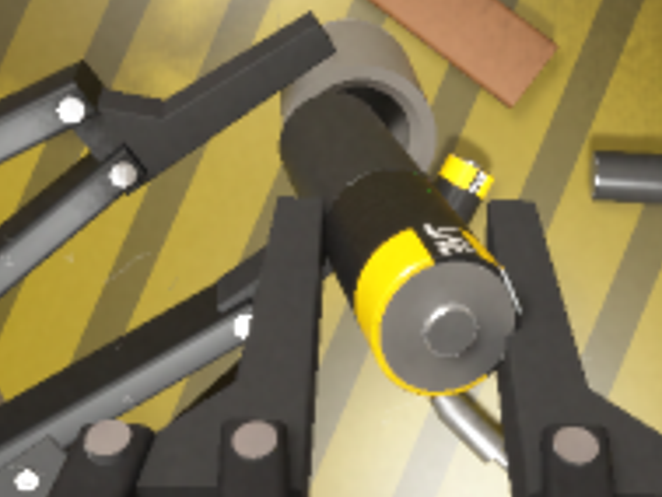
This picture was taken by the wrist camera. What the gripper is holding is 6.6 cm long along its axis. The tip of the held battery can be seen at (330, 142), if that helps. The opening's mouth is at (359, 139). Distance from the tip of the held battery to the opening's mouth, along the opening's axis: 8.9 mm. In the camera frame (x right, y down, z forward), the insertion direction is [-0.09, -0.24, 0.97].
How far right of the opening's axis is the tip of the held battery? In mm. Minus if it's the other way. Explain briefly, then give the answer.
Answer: Tip at (330, 142), opening at (359, 139)
Gap along the axis ≈ 8.9 mm
Pushed straight in, it lands at (328, 125)
Its miss has a component of 28.2 px left
Scale that way ≈ 5.55 px/mm
Offset = 28.2 / 5.55 = 5.1 mm
Final answer: -5.1
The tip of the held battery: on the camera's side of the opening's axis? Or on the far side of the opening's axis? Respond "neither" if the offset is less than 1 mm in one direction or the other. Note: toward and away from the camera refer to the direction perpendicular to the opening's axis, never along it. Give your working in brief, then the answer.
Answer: Tip at (330, 142), opening at (359, 139)
Gap along the axis ≈ 8.9 mm
Pushed straight in, it lands at (328, 125)
Its miss has a component of 20.1 px towards the camera
Scale that way ≈ 5.22 px/mm
Offset = 20.1 / 5.22 = 3.9 mm
Final answer: Camera's side
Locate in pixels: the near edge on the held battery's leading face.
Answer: (321, 93)
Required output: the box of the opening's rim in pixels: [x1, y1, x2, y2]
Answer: [307, 89, 411, 188]
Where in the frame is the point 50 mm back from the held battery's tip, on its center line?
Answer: (412, 270)
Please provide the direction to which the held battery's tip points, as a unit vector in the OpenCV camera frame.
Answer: [-0.24, -0.21, 0.95]
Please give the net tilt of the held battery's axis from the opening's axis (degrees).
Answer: 9°
